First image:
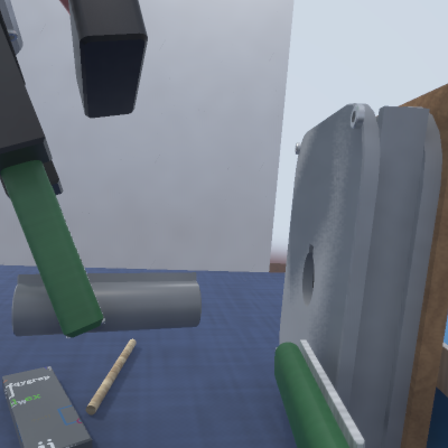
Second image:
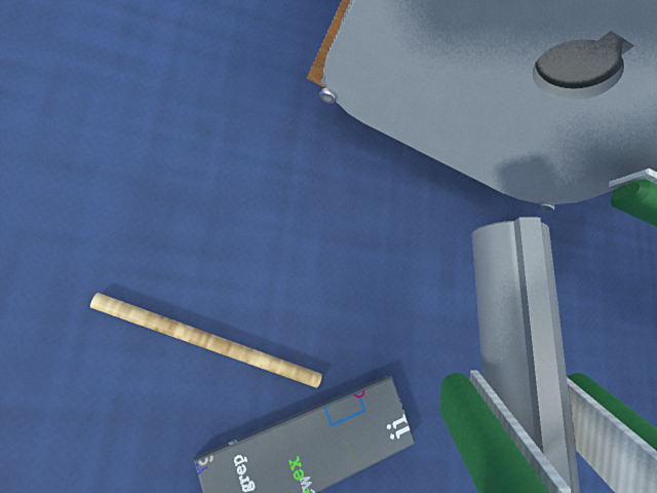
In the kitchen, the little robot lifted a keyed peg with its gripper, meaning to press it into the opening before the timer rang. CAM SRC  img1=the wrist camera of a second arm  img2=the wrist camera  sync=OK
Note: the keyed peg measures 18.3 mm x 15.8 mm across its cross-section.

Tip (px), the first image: x=196, y=303
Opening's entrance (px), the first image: x=307, y=279
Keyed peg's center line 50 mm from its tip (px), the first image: x=36, y=308
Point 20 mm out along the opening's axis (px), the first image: x=247, y=274
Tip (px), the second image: x=509, y=230
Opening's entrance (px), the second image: x=576, y=72
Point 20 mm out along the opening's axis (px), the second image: x=563, y=145
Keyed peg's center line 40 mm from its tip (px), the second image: x=527, y=423
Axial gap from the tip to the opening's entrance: 37 mm
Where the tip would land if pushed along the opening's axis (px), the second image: x=536, y=99
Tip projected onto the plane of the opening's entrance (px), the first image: x=304, y=312
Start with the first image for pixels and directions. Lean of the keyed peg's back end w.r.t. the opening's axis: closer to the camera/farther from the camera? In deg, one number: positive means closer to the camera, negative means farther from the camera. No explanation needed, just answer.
+18.6
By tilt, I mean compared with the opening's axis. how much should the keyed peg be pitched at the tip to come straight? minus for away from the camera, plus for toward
+18.6°
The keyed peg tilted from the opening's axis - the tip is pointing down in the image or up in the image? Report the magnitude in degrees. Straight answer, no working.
Up, 5.8 degrees
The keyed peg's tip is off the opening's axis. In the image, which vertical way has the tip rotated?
Up
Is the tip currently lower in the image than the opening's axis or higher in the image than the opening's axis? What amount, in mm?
Lower, 11 mm
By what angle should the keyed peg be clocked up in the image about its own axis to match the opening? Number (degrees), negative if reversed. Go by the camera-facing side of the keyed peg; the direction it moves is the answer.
-17.7
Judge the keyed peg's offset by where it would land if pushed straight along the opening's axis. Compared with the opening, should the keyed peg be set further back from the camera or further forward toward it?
Further forward
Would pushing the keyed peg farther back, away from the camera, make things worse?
Yes
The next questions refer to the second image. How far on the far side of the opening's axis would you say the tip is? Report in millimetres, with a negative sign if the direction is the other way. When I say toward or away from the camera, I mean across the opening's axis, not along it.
+9
